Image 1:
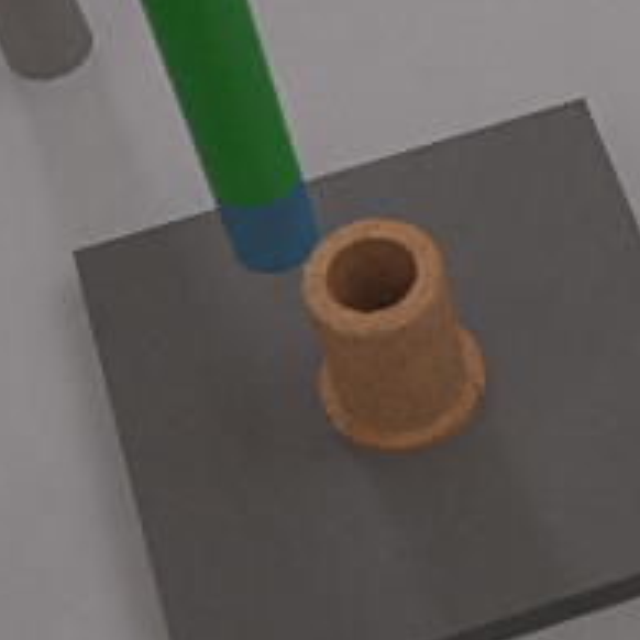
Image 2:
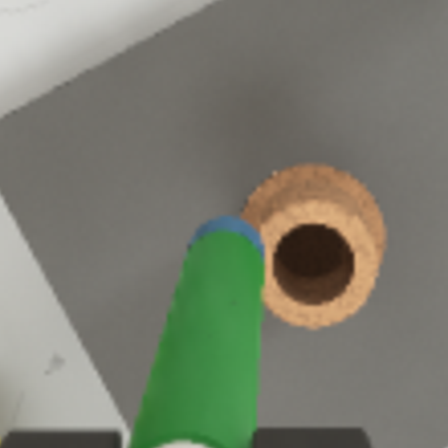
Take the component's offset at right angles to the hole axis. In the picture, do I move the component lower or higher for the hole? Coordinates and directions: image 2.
Move it lower in the picture.

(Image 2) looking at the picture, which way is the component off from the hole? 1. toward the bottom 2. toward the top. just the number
2

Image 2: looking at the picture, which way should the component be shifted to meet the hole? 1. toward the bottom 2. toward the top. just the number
1

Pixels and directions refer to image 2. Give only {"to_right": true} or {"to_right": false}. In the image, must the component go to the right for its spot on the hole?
{"to_right": true}
